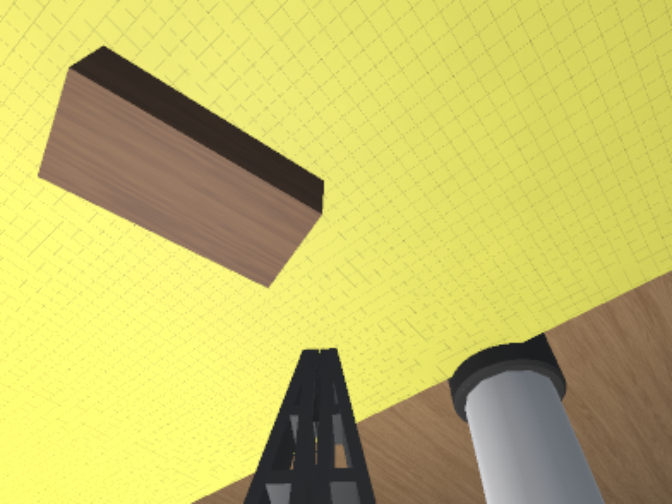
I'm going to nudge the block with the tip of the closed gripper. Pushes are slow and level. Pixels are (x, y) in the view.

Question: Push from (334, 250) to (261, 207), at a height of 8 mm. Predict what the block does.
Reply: It slides along with almost no turn.
